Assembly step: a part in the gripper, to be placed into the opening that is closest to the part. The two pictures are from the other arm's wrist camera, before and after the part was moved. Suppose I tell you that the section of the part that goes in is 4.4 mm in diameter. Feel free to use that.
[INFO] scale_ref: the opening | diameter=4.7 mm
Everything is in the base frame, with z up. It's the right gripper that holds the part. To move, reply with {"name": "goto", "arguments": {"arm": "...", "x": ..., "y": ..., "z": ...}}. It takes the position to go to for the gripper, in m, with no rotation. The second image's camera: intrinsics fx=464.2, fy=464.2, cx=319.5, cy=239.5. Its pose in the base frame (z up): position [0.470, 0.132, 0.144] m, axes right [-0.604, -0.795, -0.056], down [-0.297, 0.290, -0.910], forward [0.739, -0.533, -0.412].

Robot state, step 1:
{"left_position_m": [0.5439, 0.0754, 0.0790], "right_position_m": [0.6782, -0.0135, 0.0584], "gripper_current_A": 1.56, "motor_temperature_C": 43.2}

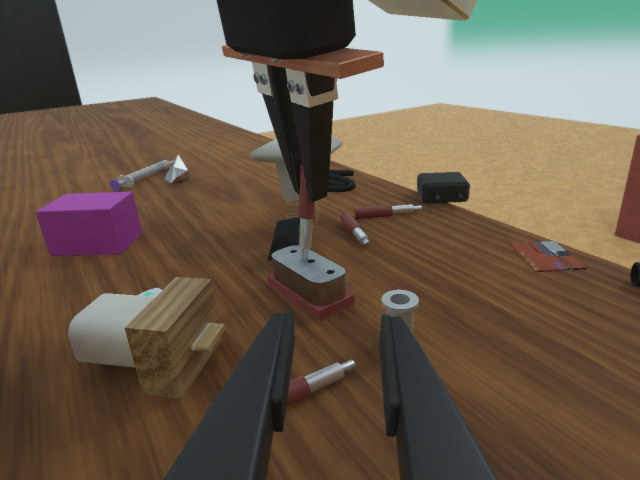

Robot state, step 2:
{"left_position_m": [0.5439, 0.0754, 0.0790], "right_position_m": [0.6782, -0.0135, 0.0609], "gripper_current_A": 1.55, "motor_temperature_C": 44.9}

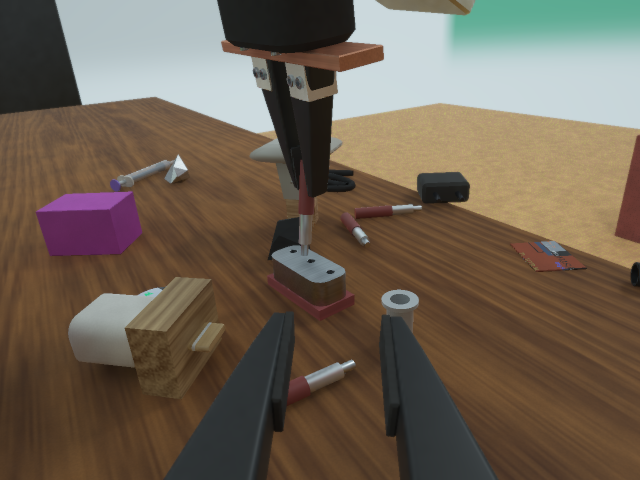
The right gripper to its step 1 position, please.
{"name": "goto", "arguments": {"arm": "right", "x": 0.6782, "y": -0.0135, "z": 0.0584}}

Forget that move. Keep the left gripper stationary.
{"name": "goto", "arguments": {"arm": "left", "x": 0.5439, "y": 0.0754, "z": 0.0790}}

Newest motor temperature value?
44.9 C
